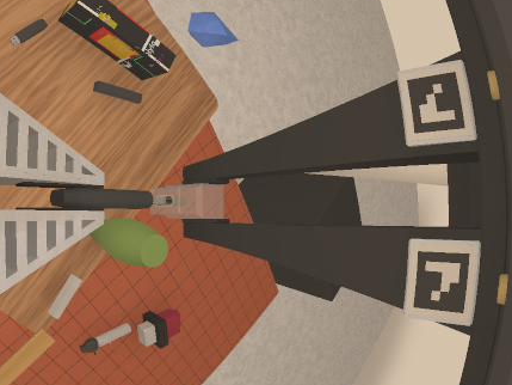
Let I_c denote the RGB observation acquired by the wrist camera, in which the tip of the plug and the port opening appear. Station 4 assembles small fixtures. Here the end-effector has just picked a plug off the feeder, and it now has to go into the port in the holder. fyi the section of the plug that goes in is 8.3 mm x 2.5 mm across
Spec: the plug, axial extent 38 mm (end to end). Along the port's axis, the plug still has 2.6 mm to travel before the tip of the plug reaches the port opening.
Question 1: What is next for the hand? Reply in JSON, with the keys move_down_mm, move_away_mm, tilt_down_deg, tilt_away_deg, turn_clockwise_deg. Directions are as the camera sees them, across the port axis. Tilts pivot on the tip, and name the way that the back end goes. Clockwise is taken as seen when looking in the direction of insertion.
{"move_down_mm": 0.0, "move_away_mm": 0.0, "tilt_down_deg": 0, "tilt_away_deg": 0, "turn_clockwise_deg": 0}
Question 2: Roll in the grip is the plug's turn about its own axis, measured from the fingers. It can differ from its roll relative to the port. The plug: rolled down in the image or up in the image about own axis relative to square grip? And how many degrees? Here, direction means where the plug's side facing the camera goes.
0°
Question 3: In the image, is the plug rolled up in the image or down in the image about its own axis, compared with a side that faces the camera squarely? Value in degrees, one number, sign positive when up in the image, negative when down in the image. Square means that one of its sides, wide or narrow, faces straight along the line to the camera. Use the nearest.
3
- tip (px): (158, 200)
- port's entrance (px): (163, 200)
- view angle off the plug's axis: 48°
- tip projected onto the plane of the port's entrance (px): (163, 200)
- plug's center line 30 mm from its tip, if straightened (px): (81, 198)
